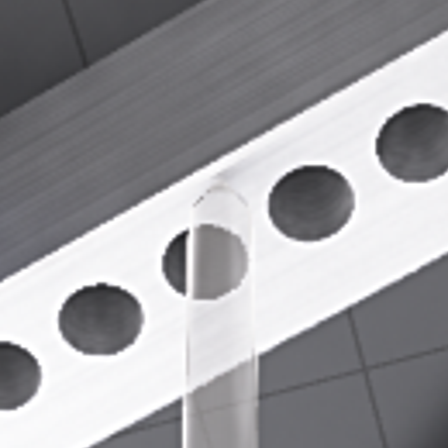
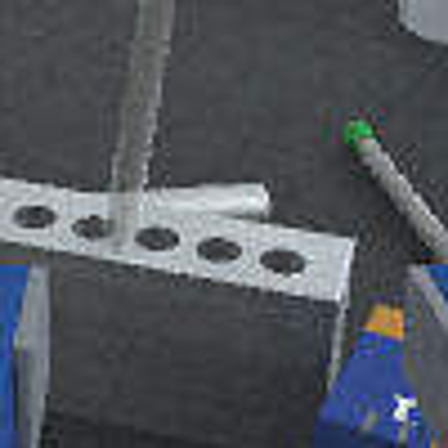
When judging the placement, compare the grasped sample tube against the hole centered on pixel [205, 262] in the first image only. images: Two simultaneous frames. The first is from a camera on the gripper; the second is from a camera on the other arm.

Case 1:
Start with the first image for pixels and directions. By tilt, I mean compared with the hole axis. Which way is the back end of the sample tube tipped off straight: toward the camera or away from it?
The back end is tipped away from the camera.
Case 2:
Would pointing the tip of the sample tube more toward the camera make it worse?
Yes
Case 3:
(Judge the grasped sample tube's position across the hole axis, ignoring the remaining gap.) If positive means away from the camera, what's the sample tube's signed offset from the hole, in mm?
-11 mm
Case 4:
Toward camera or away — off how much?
11 mm toward the camera.
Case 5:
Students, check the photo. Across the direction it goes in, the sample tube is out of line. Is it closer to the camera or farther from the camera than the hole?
Closer
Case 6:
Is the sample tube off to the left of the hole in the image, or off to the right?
It's off to the right.
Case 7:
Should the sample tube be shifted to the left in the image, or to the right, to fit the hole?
It should be shifted to the left.
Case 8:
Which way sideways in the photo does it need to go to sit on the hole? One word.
left
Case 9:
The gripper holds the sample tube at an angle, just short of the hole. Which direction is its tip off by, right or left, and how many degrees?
Right, 5 degrees
